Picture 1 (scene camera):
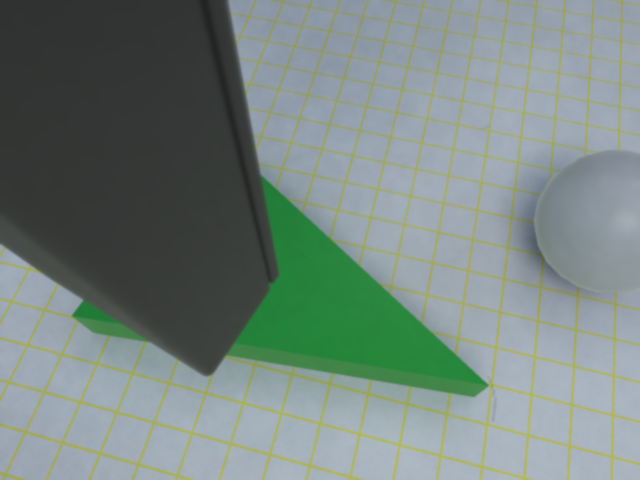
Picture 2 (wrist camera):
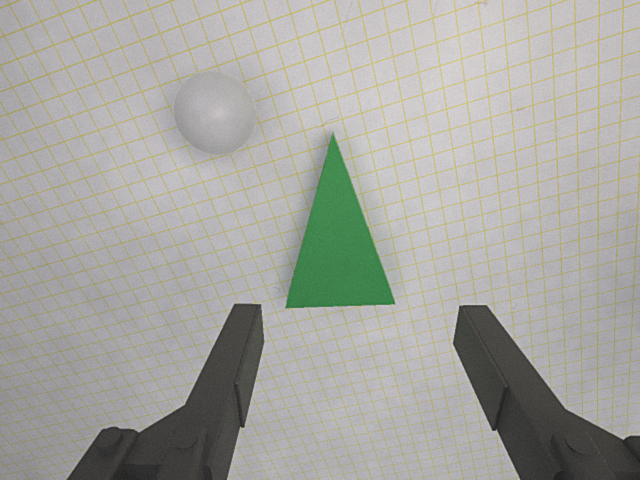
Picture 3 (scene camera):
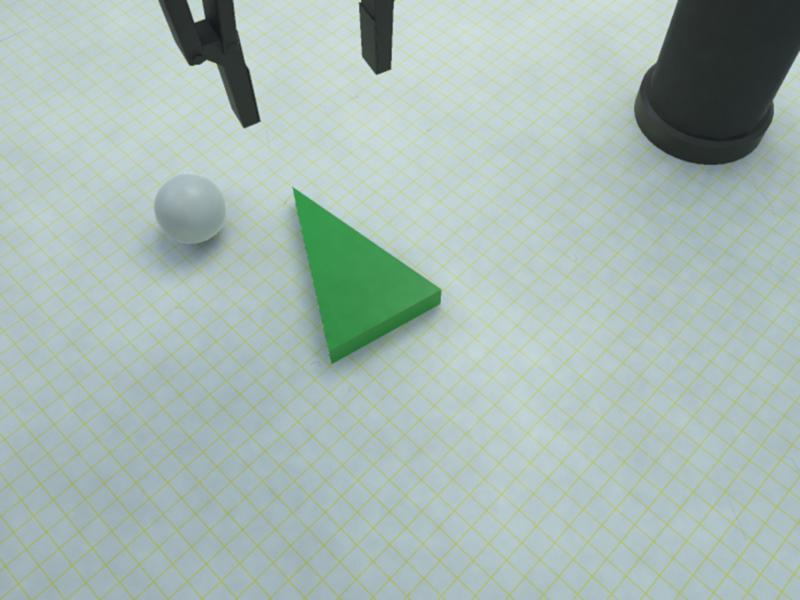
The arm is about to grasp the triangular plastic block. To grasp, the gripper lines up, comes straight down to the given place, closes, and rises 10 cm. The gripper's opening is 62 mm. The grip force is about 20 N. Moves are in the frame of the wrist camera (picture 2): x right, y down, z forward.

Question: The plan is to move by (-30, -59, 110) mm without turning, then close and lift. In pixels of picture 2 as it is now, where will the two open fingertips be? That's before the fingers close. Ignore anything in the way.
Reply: (242, 189) and (342, 188)

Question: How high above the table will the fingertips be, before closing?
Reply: 9 mm

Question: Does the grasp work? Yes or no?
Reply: No

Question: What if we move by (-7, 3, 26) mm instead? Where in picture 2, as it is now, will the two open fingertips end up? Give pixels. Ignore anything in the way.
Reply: (256, 317) and (414, 318)

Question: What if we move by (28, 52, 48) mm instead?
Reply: (340, 414) and (478, 416)

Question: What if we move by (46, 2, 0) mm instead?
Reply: (405, 330) and (600, 332)

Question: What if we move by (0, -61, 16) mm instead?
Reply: (269, 146) and (439, 146)

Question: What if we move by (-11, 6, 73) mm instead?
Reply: (263, 304) and (383, 305)

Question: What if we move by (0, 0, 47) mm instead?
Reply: (279, 299) and (417, 300)
